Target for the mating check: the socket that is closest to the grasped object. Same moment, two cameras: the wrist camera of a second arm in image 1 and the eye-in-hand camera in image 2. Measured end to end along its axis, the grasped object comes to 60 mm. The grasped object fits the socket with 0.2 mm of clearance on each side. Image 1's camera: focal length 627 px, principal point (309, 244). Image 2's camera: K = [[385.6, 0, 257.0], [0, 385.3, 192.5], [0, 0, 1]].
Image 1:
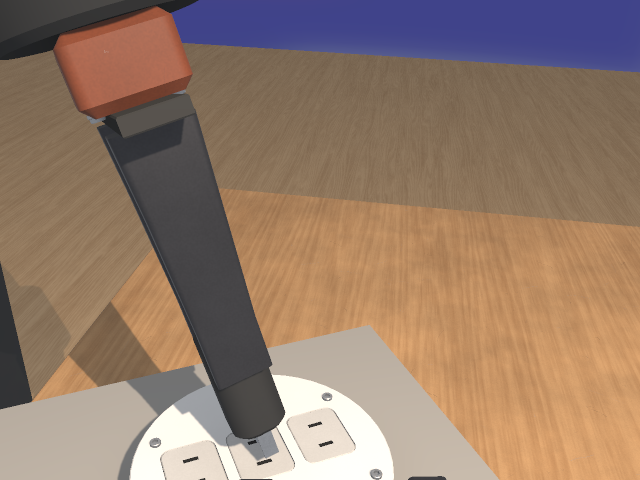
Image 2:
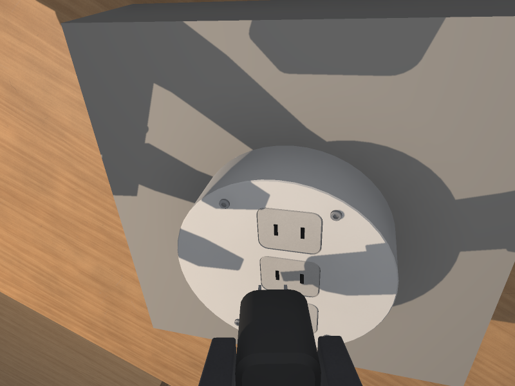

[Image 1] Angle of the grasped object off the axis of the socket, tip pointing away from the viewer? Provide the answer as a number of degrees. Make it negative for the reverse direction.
-10

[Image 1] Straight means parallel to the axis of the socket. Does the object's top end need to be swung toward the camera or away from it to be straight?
The top end needs to be swung toward the camera.

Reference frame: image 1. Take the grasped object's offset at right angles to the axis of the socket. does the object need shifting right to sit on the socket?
no

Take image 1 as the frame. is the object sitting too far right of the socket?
yes

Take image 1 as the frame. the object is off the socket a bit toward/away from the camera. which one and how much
toward, 6.1 mm

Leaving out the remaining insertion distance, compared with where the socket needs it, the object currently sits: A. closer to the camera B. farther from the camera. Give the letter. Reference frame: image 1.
A

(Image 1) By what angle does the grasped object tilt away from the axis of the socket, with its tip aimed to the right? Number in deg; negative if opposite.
18

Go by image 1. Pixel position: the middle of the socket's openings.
(259, 451)

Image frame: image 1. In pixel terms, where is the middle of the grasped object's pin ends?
(267, 447)

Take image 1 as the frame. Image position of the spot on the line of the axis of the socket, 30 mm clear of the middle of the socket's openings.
(259, 400)

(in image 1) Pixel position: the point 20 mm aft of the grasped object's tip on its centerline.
(252, 409)

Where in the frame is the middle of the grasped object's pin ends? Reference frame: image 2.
(272, 289)

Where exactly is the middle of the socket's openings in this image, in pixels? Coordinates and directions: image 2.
(289, 277)

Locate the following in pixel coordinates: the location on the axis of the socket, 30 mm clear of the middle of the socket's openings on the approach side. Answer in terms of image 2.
(277, 324)

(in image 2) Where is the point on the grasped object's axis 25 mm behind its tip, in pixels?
(274, 321)

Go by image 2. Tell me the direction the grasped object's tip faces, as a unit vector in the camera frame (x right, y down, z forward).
[0.00, -0.32, 0.95]

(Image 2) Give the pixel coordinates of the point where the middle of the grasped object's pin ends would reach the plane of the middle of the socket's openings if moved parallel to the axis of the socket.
(276, 277)

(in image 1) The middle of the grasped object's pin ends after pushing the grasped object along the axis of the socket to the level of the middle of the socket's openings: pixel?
(267, 462)

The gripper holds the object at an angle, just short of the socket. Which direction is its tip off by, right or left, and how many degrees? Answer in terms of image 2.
Left, 11 degrees

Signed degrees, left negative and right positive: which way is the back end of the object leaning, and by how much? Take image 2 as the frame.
+11°
